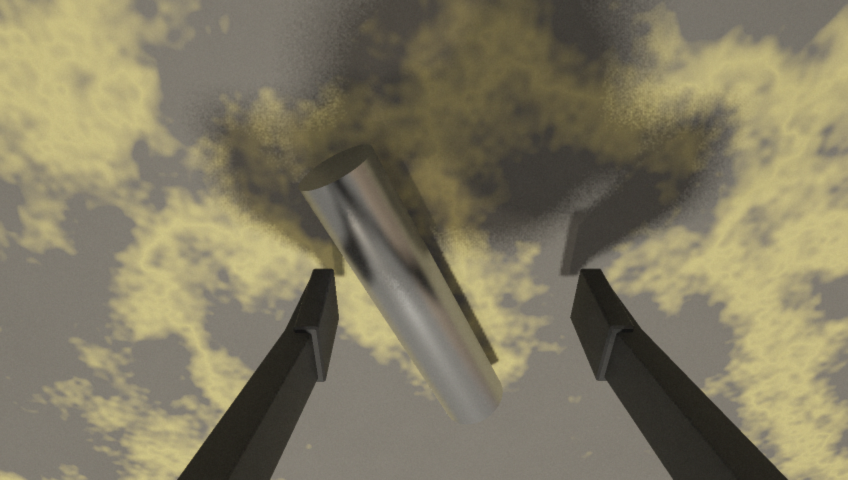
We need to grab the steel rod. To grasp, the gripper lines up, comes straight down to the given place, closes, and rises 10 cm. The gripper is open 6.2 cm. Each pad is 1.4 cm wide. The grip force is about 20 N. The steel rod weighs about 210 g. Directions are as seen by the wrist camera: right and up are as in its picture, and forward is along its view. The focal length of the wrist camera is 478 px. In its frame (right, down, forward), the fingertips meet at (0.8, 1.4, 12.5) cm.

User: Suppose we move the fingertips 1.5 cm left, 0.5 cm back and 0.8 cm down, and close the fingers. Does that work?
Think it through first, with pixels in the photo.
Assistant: Open fingertips: (273, 330) and (521, 329)
Their height above the table: 2.3 cm
Way in: clear.
Between the pads: nothing. They close 0.4 cm short of it.
Answer: No

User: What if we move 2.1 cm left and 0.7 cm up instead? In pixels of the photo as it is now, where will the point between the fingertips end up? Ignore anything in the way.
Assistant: (374, 266)

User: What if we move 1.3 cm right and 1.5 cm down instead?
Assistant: (505, 351)

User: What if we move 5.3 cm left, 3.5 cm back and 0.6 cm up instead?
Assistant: (185, 281)

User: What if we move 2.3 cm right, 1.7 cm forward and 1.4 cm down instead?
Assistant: (530, 335)
